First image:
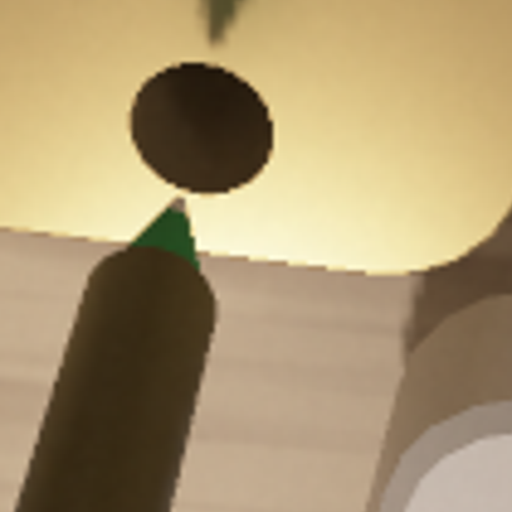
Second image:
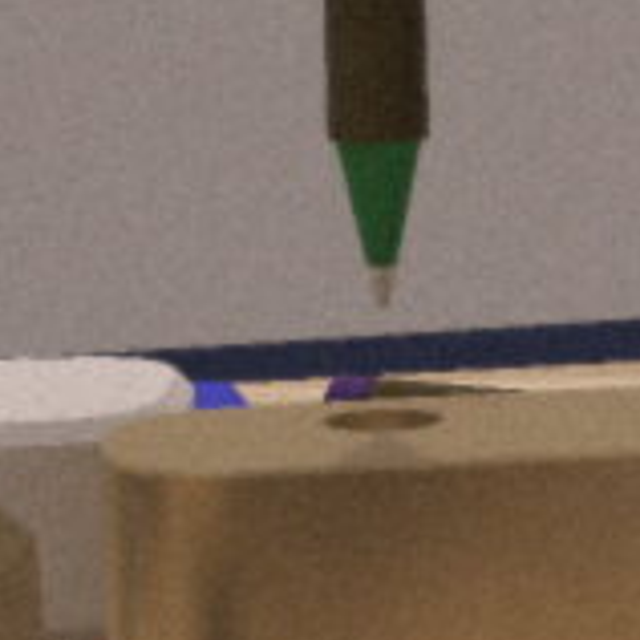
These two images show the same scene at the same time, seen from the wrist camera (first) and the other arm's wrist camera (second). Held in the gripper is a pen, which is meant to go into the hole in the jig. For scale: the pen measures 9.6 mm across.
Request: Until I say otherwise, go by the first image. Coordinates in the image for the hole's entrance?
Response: [201, 130]

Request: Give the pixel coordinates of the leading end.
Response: [179, 200]

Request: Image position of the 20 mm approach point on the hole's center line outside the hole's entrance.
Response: [167, 252]

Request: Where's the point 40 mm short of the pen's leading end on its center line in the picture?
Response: [100, 487]

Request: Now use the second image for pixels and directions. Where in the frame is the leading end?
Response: [383, 306]

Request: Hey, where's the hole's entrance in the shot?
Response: [382, 420]

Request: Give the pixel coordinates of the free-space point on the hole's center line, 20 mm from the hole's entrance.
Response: [377, 210]

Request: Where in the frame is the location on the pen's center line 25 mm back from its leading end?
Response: [375, 43]

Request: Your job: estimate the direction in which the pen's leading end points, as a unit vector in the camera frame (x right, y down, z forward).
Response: [0.02, 1.00, 0.09]

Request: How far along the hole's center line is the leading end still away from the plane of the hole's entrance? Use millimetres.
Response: 10.7 mm

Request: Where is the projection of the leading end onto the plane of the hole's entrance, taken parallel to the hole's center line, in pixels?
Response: [385, 418]

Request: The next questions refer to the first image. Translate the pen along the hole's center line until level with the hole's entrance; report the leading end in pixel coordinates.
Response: [197, 137]

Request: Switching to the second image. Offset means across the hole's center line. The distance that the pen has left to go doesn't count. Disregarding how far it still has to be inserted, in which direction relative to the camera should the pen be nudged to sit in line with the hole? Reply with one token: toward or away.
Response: toward

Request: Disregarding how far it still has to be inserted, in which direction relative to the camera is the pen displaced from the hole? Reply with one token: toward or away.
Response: away

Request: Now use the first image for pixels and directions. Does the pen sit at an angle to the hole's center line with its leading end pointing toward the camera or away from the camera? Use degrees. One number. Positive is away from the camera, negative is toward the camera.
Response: 0
